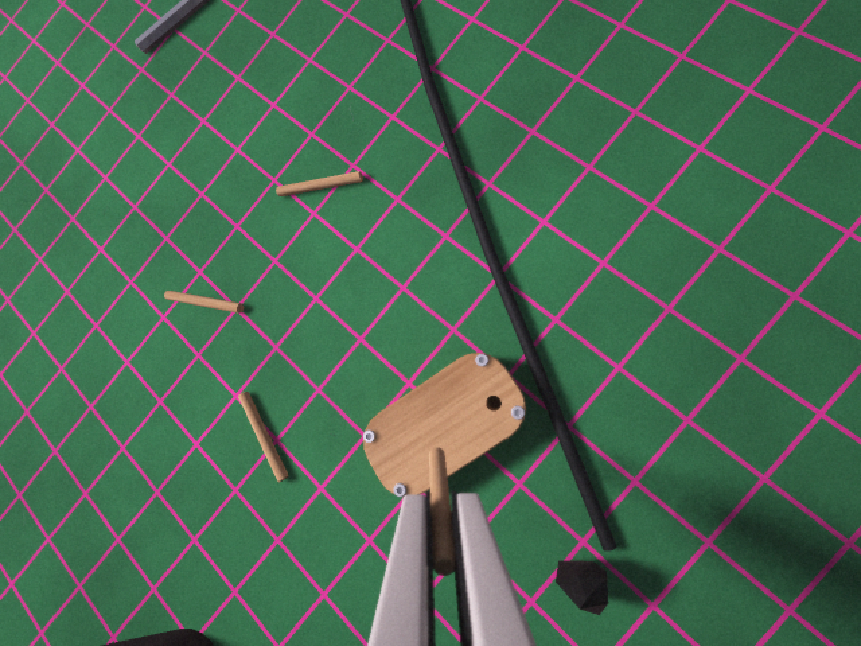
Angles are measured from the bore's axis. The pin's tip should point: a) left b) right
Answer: b
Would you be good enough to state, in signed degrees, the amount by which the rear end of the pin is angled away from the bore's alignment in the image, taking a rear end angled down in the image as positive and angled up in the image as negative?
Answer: +20°
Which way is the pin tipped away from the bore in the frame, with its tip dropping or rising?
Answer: rising
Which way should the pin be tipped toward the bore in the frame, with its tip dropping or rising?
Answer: dropping
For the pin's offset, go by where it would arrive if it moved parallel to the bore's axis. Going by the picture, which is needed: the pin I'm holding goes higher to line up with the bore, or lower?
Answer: higher
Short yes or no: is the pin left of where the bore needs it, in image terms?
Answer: Yes
